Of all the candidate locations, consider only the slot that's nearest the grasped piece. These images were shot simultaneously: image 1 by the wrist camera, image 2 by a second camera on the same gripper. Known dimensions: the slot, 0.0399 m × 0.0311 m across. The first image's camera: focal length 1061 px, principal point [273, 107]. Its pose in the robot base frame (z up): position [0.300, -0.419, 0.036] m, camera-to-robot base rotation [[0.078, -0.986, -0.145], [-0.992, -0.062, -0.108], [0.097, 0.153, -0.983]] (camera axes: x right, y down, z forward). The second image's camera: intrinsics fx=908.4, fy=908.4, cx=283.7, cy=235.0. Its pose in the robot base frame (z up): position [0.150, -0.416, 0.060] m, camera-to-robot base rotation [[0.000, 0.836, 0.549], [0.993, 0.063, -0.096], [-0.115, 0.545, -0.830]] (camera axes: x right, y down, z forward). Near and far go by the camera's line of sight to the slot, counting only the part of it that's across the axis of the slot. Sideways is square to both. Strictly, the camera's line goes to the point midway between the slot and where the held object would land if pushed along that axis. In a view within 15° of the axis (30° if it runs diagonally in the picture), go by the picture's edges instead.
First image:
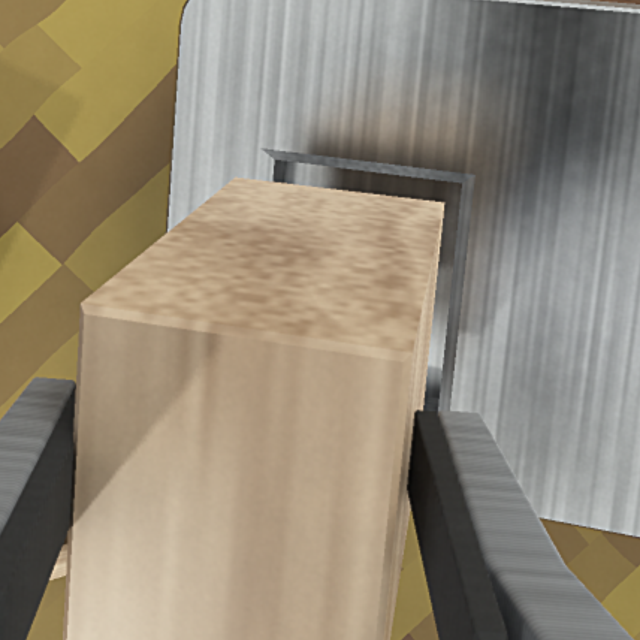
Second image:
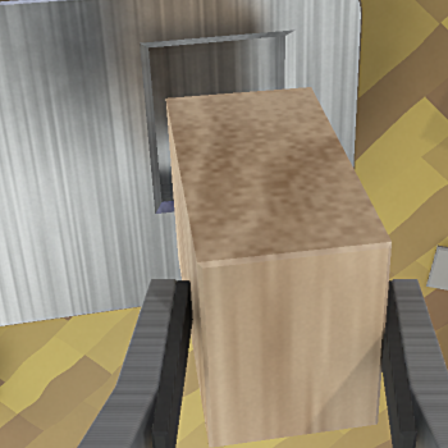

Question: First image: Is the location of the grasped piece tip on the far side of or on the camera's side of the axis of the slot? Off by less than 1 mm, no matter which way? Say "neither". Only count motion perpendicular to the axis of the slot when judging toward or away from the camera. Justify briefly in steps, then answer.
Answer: The first image: tip at [327, 319], slot at [353, 292]
The second image: tip at [241, 173], slot at [222, 125]
Let g be the gap along the axis, d the offset away from the first image's camera, and s the offset to the right in the first image
s ≈ -1.3 mm
In the first image it looks 5.3 mm out along the axis: 0.33 g + 0.94 d + 0.01 s = 5.3
In the second image it looks 11.2 mm out along the axis: 0.47 g - 0.66 d - 0.6 s = 11.2
Solving: g = 20.2 mm, d = -1.4 mm
Answer: Camera's side
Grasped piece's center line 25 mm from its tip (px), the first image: [295, 384]
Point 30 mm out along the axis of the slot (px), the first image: [315, 355]
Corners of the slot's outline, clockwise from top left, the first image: [271, 161], [461, 185], [436, 423], [253, 390]
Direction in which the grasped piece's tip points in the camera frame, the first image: [0.20, -0.13, 0.97]
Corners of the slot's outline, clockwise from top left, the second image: [149, 51], [287, 39], [286, 191], [162, 206]
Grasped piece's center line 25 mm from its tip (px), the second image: [260, 235]
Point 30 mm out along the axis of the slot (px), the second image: [247, 188]
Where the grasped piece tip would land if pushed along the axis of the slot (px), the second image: [225, 132]
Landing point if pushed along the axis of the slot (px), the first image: [351, 280]
